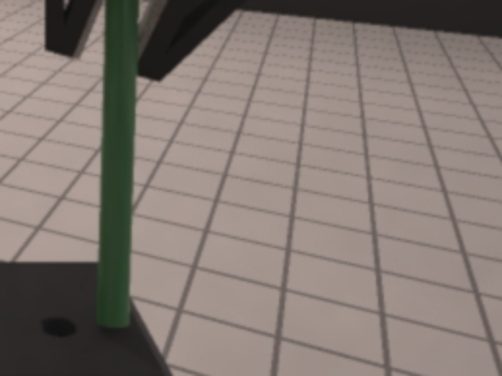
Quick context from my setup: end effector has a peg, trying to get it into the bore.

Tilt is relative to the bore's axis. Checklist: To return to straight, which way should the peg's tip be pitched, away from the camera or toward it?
The tip should be pitched 11° away from the camera.
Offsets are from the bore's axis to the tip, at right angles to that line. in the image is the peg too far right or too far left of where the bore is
too far right
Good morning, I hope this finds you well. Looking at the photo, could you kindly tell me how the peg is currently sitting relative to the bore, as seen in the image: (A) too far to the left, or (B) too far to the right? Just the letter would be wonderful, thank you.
B
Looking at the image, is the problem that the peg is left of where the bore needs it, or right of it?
It's right of it.
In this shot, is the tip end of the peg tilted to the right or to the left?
It's tilted to the right.
